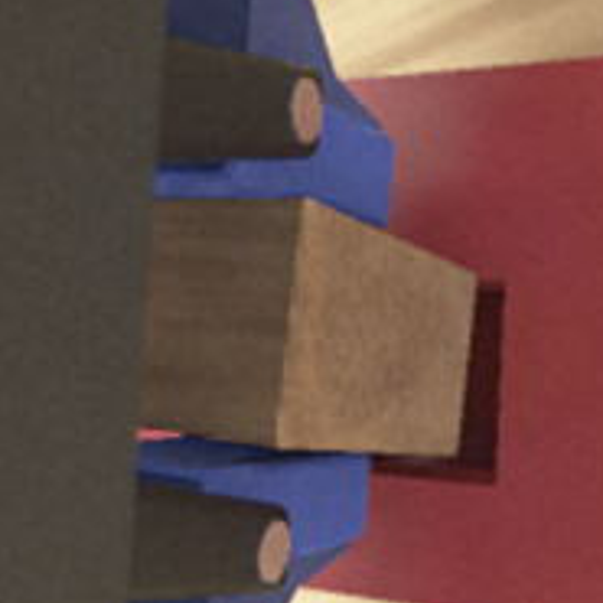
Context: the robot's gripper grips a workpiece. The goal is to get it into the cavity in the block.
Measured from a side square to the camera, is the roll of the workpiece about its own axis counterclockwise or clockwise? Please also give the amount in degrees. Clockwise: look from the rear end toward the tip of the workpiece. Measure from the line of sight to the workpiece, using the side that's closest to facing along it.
6.7 degrees counterclockwise
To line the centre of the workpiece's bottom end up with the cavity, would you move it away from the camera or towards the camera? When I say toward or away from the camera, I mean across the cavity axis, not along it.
Towards
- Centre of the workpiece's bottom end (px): (386, 358)
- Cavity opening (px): (407, 379)
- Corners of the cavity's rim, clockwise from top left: (325, 279), (505, 280), (496, 486), (317, 469)
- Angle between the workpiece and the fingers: 5.8 degrees
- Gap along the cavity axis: 2 mm
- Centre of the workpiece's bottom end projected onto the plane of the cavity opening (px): (395, 358)
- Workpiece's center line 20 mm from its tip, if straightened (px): (287, 354)
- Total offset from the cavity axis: 3 mm
